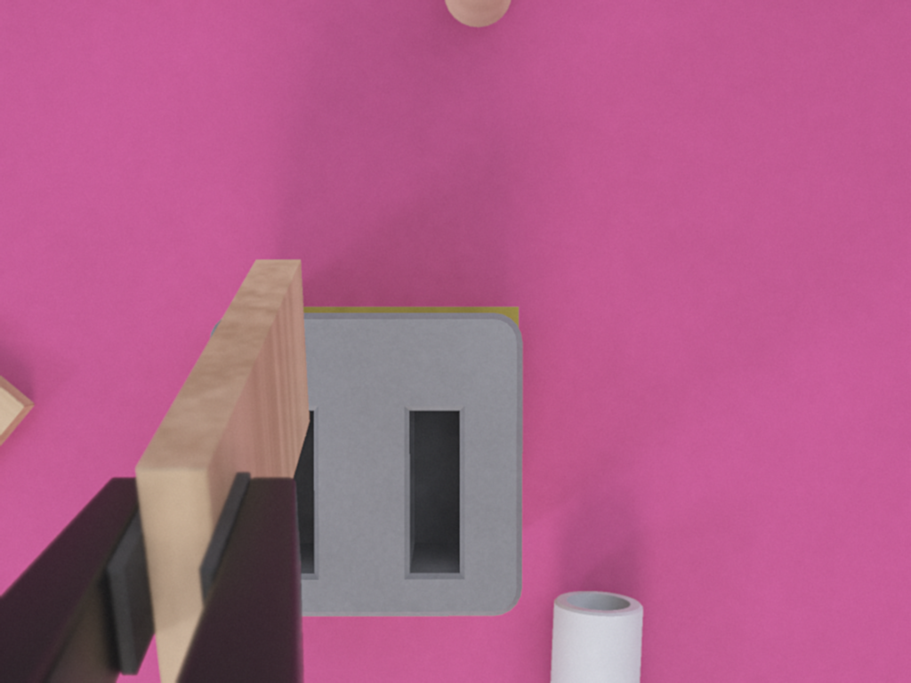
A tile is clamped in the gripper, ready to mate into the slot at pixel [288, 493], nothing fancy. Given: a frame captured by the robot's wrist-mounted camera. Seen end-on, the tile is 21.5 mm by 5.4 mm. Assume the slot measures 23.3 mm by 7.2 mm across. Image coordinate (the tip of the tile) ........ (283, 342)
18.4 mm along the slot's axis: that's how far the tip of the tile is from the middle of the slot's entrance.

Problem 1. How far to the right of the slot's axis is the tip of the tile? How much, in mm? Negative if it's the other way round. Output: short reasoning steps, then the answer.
Tip at (283, 342), slot at (288, 493)
Gap along the axis ≈ 18.4 mm
Pushed straight in, it lands at (303, 339)
Its miss has a component of 16.0 px to the right
Scale that way ≈ 7.06 px/mm
Offset = 16.0 / 7.06 = 2.3 mm
Answer: 2.3

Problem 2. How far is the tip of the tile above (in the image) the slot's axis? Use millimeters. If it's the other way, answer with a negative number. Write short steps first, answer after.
Tip at (283, 342), slot at (288, 493)
Gap along the axis ≈ 18.4 mm
Pushed straight in, it lands at (303, 339)
Its miss has a component of 154.0 px toward the top of the picture
Scale that way ≈ 7.04 px/mm
Offset = 154.0 / 7.04 = 21.9 mm
Answer: 21.9

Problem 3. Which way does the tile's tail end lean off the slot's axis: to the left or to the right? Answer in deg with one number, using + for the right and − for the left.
0

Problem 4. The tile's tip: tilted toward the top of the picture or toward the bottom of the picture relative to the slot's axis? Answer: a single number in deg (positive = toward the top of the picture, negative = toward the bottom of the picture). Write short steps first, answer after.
Tip at (283, 342)
50 mm back along its center line: (194, 563)
If it were straight, that would be at (186, 357)
The difference has a component of 211.7 px toward the bottom of the picture
At about 12.41 px/mm, that's 211.7 / 12.41 = 17.1 mm
Its tail end leans asin(17.1 / 50) = 20° that way, so its tip points toward the top of the picture
Answer: 20

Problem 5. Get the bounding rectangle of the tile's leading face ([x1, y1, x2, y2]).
[256, 259, 309, 420]

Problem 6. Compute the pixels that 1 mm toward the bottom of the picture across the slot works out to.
7.0

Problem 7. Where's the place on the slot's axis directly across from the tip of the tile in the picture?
(266, 516)
